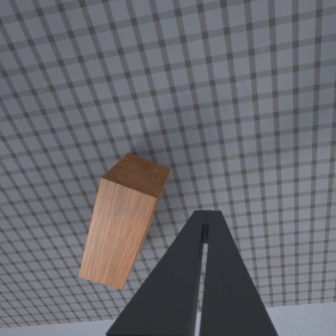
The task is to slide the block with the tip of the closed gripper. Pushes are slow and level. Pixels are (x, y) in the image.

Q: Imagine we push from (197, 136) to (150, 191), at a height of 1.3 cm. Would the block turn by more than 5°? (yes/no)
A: no
